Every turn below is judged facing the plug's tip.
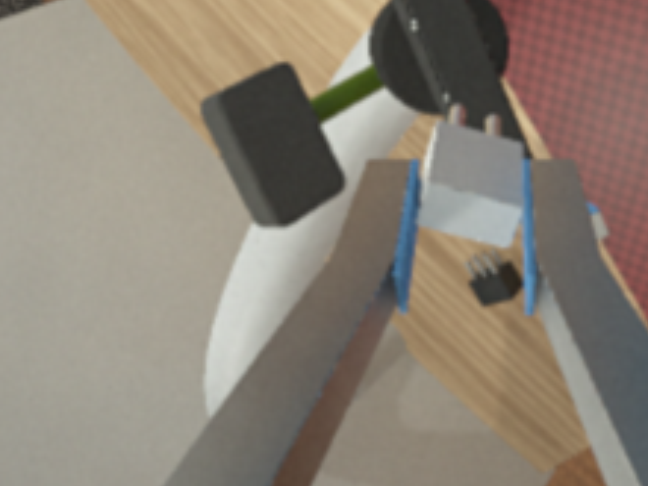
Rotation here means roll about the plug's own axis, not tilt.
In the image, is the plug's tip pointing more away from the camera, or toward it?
Away
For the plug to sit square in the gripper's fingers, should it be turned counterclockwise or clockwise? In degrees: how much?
Clockwise, 18°
